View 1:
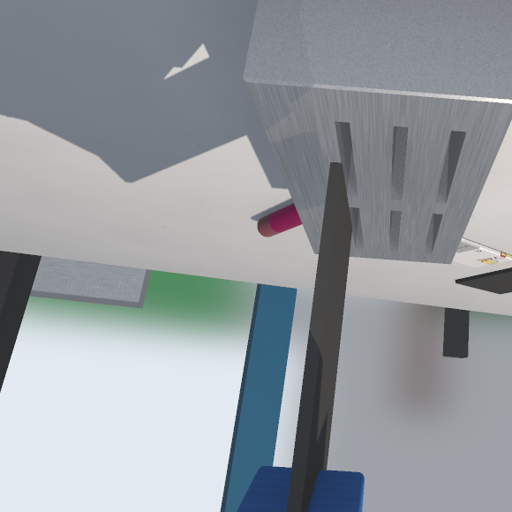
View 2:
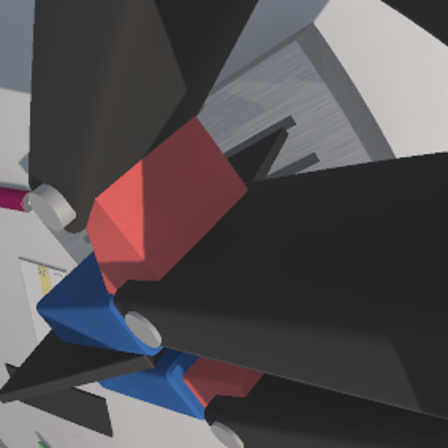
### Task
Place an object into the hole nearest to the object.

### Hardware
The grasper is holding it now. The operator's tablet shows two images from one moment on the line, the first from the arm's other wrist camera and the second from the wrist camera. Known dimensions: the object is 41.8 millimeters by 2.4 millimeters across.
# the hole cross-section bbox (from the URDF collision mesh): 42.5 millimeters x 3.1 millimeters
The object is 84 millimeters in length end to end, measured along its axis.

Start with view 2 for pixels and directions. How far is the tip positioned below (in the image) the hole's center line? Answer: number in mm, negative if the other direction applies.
0
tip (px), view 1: [343, 199]
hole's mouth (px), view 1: [347, 164]
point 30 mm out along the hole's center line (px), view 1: [333, 288]
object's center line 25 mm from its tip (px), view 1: [330, 306]
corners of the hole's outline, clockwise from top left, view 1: [334, 121], [349, 122], [358, 196], [346, 195]
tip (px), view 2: [225, 164]
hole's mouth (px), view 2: [234, 153]
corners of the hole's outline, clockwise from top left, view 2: [179, 179], [290, 114], [296, 124], [185, 186]
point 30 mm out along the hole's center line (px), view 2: [199, 199]
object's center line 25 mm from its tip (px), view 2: [193, 206]
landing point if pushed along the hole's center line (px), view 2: [234, 152]
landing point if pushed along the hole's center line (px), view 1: [347, 164]
